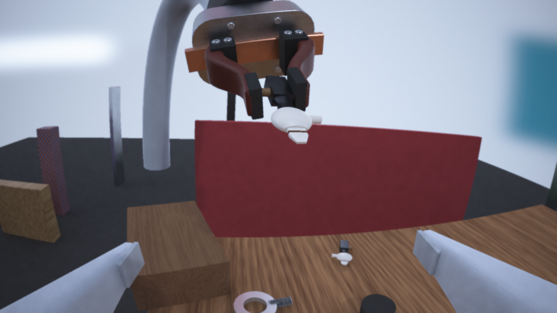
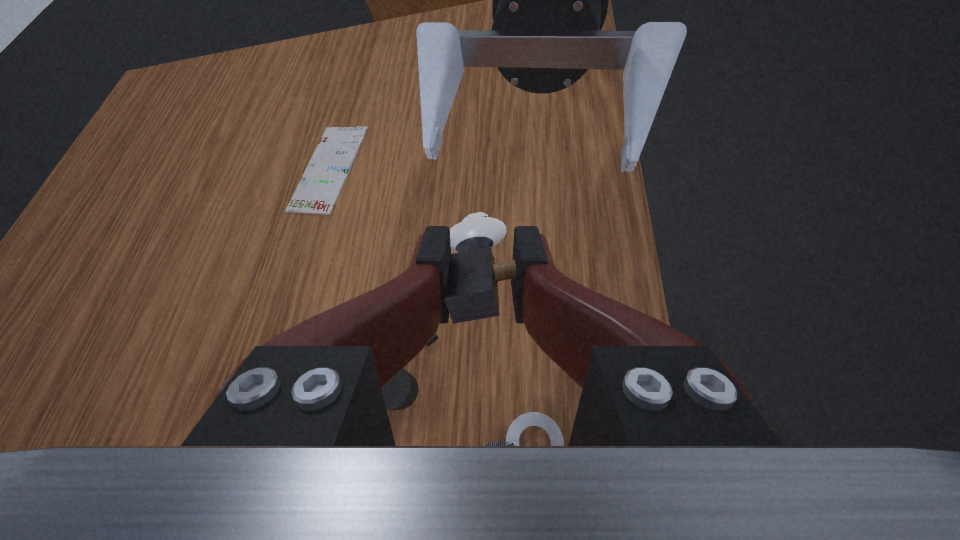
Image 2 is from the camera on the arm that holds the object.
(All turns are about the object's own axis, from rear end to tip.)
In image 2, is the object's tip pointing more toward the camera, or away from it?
away
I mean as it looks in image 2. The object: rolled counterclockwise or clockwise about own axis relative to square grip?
counterclockwise
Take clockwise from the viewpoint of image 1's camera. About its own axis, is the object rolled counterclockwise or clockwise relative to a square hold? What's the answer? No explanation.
clockwise
